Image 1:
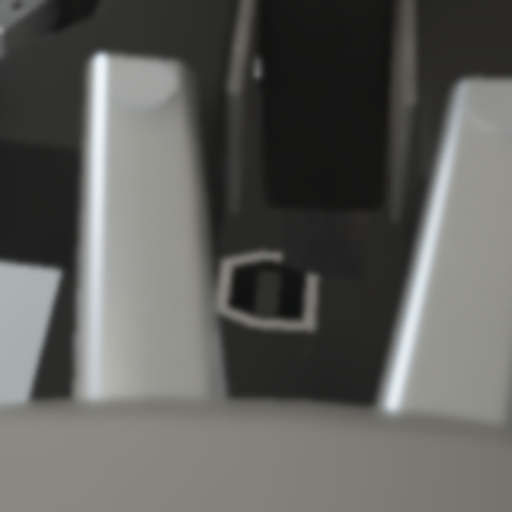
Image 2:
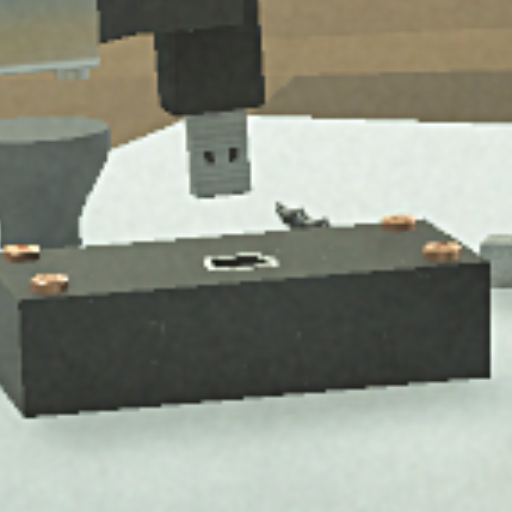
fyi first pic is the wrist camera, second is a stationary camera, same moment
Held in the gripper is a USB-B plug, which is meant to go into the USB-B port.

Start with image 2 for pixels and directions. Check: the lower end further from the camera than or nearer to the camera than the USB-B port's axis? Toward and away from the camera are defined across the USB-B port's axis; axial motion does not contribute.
nearer
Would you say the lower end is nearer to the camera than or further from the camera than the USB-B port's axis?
nearer
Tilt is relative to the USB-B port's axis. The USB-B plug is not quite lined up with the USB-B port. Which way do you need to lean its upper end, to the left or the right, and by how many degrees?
To the right, 3°
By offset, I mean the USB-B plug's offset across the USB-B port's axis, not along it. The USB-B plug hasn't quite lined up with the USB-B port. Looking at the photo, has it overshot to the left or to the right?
It has overshot to the left.
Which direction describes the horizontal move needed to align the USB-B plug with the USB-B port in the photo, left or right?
Right
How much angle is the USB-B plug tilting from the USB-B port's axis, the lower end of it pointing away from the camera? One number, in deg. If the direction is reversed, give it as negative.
-1
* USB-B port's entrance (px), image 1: (267, 289)
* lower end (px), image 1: (323, 245)
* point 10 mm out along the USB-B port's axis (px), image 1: (270, 222)
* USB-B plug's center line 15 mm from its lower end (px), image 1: (326, 133)
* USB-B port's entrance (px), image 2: (238, 262)
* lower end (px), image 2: (218, 193)
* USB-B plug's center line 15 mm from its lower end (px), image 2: (210, 86)
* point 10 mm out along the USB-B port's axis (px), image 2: (236, 193)
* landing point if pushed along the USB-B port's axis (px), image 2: (221, 271)
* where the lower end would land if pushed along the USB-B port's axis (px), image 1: (317, 320)
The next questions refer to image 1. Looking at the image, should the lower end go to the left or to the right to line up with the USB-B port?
left
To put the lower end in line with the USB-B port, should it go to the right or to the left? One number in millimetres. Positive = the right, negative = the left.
-5.0
